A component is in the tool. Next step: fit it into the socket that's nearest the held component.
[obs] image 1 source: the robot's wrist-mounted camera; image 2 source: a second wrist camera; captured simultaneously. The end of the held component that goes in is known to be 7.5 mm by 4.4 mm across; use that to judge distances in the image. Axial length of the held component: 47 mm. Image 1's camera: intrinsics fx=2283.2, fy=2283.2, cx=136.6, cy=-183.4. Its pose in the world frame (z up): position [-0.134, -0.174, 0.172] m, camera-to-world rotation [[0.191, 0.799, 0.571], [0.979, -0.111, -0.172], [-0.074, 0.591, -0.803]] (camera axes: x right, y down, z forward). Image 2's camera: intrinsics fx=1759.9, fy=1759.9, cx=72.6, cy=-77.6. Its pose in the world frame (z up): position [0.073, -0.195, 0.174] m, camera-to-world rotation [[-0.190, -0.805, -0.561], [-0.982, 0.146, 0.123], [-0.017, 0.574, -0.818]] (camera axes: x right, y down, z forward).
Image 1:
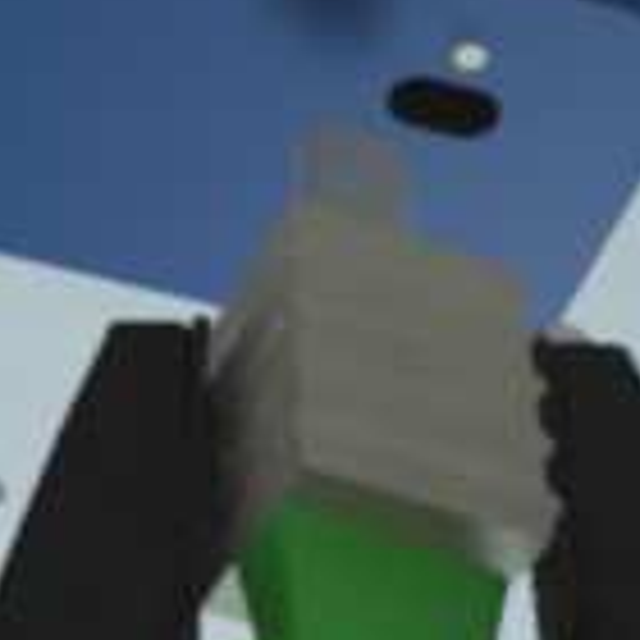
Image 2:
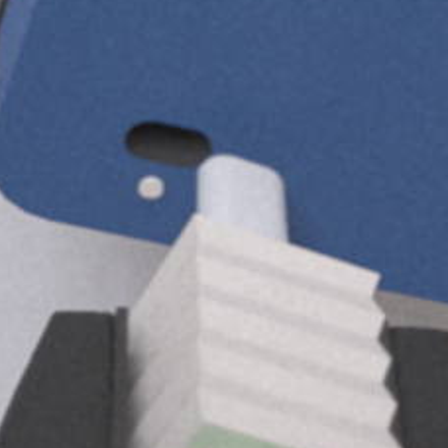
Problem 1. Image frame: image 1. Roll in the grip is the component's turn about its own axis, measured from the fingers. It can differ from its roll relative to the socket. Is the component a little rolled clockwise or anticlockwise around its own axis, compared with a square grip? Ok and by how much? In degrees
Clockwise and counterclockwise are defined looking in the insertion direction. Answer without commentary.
clockwise, 21 deg
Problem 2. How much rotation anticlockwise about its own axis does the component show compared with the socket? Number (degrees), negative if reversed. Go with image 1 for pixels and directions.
-7
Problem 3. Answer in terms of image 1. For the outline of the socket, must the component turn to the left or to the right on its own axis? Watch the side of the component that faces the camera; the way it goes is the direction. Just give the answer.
left
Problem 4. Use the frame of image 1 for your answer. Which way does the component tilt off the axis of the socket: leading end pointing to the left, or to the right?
left
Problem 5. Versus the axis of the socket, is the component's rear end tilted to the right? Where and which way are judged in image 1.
yes
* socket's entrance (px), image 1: (443, 107)
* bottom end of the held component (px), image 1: (353, 153)
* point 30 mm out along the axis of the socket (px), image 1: (461, 482)
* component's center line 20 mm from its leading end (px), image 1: (364, 396)
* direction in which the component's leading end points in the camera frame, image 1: [0.05, -0.58, 0.81]
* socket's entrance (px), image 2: (168, 144)
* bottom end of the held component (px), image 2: (240, 179)
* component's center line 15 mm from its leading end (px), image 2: (246, 316)
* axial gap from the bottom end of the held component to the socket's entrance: 4.5 mm
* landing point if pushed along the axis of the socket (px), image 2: (237, 143)
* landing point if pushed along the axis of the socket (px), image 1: (353, 105)
